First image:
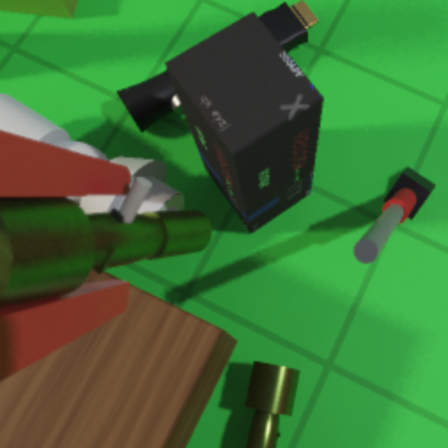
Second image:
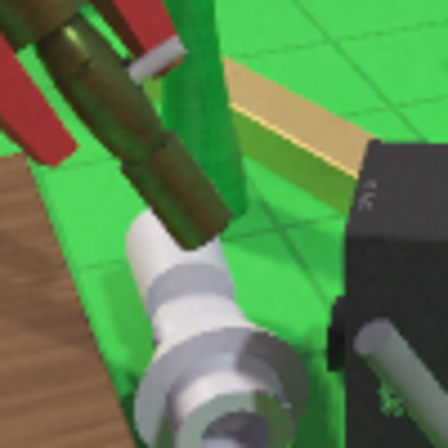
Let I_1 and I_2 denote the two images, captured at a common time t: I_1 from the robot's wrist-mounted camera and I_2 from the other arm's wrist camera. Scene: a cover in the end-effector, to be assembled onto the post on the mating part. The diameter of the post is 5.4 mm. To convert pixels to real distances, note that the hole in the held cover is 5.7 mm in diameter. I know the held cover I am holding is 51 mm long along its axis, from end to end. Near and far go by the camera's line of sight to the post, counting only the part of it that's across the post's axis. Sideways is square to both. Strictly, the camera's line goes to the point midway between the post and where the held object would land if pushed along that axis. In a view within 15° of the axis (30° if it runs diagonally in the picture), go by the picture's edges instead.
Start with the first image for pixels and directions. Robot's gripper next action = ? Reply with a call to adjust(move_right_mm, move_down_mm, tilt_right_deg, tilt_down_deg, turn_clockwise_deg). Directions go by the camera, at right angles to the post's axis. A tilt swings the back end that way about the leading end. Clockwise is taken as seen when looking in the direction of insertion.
adjust(36.7, 3.7, 9, 6, 0)
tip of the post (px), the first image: (365, 251)
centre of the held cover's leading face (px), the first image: (194, 231)
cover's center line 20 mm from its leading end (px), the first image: (130, 237)
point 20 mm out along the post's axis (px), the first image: (347, 275)
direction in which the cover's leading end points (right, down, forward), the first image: [0.42, -0.01, 0.91]
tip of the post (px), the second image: (373, 336)
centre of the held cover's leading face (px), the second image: (207, 232)
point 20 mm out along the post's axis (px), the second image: (286, 227)
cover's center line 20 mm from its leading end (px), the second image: (125, 122)
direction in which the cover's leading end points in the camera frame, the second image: [0.54, 0.74, 0.40]
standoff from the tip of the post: 7 mm
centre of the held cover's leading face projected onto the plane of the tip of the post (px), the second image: (235, 264)
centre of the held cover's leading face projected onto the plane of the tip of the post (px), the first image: (208, 225)
